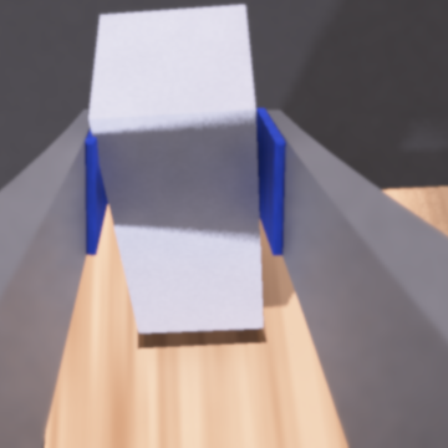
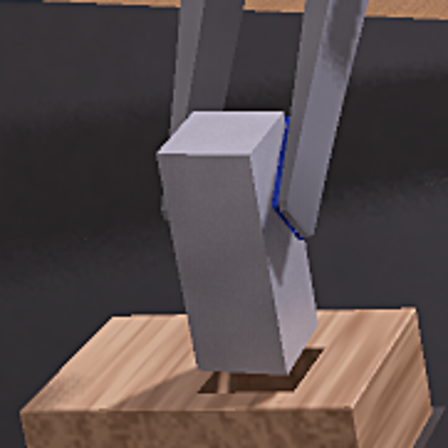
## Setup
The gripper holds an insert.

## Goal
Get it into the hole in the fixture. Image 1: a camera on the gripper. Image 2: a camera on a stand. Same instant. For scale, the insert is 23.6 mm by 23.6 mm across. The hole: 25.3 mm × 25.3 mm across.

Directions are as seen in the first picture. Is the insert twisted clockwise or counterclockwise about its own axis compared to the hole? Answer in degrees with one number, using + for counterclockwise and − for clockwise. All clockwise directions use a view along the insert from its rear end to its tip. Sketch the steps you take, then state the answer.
Across its tip, its midline runs from [140, 279] to [258, 274]
Matched to the hole, that would run from [140, 281] to [258, 272]
So it's rolled about 2° clockwise
Answer: -2
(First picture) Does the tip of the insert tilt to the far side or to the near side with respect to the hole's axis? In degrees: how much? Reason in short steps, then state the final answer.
If it were straight, the insert would be seen about 27° from end-on
It's seen about 33° from end-on
Its rear end leans 33 - 27 = 6° to the far side, so its tip points to the near side
Answer: near side, 6°
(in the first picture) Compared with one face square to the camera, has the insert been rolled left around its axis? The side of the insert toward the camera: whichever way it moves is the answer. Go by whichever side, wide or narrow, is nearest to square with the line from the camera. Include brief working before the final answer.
Across its tip, its midline runs from [140, 279] to [258, 274]
Square to the camera, that would run from [140, 284] to [258, 269]
So it's rolled about 5° left
Answer: yes
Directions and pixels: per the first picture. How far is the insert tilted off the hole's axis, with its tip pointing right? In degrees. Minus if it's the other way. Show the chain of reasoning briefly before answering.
Tip at [199, 276]
50 mm back along its center line: [176, 98]
If it were straight, that would be at [195, 125]
The difference has a component of 18.3 px left
At about 6.42 px/mm, that's 18.3 / 6.42 = 2.9 mm
Its rear end leans asin(2.9 / 50) = 3° that way, so its tip points right
Answer: 3
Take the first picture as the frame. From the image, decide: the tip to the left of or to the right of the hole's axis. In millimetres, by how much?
right, 0.2 mm
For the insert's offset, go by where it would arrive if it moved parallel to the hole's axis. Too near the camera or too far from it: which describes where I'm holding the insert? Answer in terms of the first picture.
Too near the camera.
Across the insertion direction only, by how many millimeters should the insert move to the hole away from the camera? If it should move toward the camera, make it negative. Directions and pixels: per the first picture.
+0.9 mm
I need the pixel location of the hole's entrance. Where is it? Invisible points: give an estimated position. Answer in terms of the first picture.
[198, 285]
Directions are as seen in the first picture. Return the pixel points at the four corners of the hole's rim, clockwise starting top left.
[136, 234], [253, 228], [267, 342], [137, 348]
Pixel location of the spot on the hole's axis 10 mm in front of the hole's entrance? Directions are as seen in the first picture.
[197, 262]
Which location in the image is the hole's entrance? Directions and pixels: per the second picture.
[262, 370]
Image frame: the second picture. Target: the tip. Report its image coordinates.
[258, 347]
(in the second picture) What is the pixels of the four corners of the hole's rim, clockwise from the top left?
[232, 349], [325, 347], [293, 392], [196, 393]
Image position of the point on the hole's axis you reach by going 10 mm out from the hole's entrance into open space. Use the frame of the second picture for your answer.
[255, 332]
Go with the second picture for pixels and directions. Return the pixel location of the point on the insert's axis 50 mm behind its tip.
[226, 165]
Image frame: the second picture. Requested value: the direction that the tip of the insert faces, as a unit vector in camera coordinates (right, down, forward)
[0.15, 0.93, 0.34]
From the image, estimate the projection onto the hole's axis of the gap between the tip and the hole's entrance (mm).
5.7 mm
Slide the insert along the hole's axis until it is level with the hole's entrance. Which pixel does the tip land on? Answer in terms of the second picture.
[262, 368]
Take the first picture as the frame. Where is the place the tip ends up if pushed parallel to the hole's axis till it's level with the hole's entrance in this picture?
[199, 289]
